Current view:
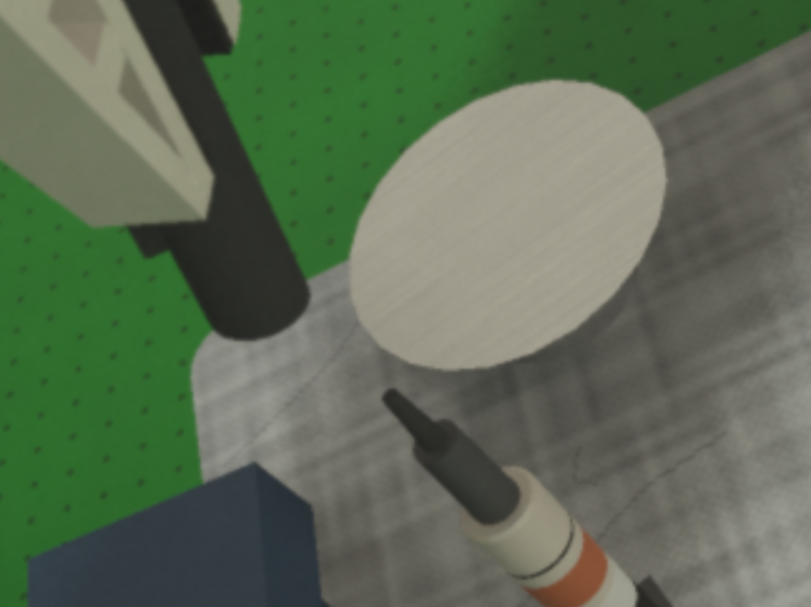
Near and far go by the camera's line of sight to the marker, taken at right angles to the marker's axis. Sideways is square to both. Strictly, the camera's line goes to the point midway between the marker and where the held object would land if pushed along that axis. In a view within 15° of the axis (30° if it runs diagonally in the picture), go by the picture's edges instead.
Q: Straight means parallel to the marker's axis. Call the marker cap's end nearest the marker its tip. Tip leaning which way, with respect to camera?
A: Away from the camera.
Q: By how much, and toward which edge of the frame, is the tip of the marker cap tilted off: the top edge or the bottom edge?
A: 16.3° toward the bottom edge
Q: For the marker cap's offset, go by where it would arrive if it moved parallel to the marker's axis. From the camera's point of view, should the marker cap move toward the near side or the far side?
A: Toward the far side.
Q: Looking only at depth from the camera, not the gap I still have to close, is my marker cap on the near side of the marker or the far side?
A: It's on the near side.
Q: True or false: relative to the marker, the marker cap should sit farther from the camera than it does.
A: True
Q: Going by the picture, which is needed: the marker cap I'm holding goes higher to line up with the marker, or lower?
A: higher
